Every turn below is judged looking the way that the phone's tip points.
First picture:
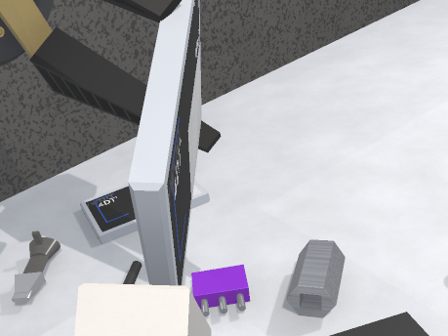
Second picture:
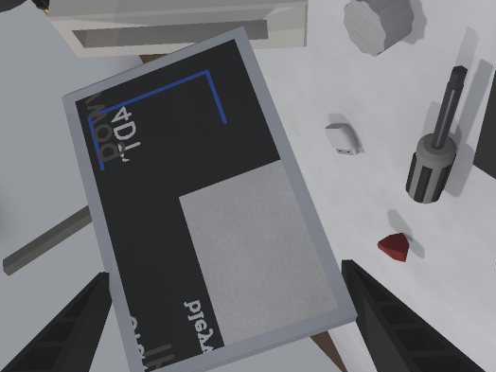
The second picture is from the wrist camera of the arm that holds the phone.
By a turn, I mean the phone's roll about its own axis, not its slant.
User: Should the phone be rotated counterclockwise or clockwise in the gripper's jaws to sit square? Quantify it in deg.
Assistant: 9 degrees clockwise
